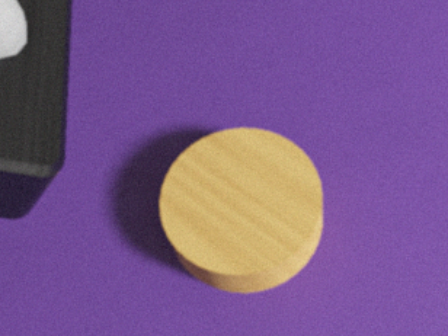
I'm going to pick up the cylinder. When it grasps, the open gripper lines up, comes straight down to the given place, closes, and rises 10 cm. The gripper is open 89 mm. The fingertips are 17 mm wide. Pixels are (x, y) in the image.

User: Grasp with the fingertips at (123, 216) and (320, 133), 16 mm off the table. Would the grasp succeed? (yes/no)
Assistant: yes
